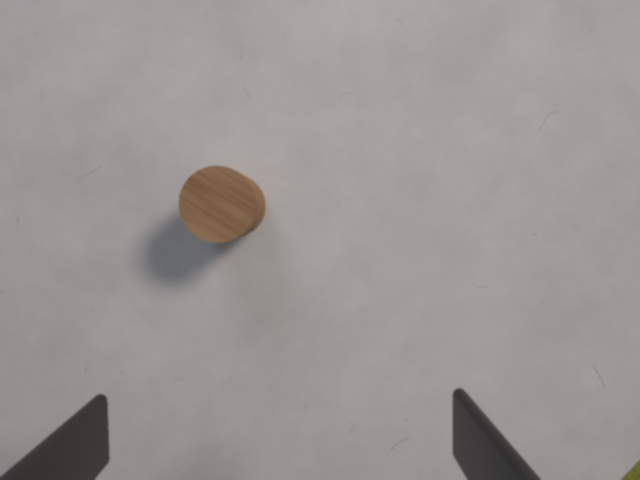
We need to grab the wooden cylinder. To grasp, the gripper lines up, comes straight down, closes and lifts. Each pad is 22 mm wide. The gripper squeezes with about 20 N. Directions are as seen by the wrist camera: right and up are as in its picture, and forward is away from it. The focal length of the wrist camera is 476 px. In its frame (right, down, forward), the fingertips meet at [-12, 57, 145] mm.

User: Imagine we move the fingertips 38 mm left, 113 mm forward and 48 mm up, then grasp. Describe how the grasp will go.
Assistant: It slips out as the fingers close.

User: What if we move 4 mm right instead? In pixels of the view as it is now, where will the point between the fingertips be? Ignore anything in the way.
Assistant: [296, 425]

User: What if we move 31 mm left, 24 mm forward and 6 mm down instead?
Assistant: [199, 415]
